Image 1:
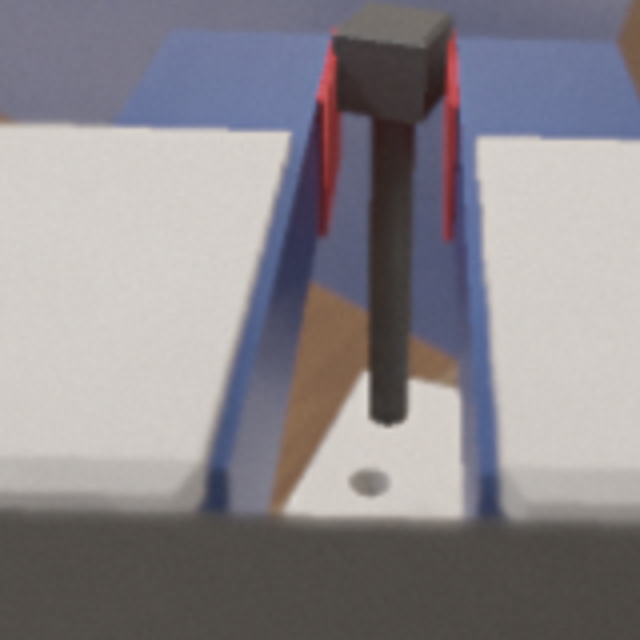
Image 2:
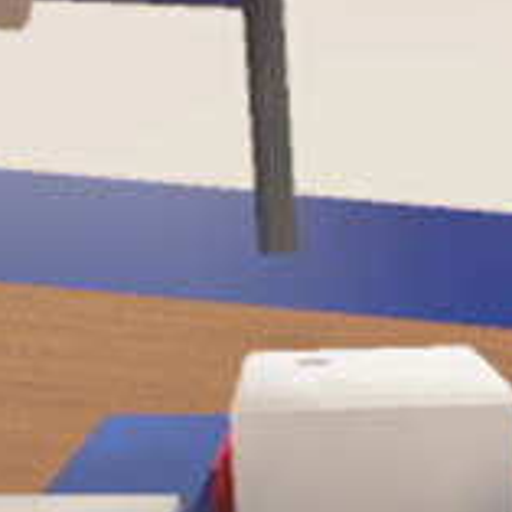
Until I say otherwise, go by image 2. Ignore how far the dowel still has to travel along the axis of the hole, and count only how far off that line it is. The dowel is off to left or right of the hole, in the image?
Left
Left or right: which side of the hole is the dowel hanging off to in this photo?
left
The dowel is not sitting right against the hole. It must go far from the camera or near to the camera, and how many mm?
Far from the camera, by 2.5 mm.
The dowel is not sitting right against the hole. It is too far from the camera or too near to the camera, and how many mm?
Too near to the camera, by 2.5 mm.
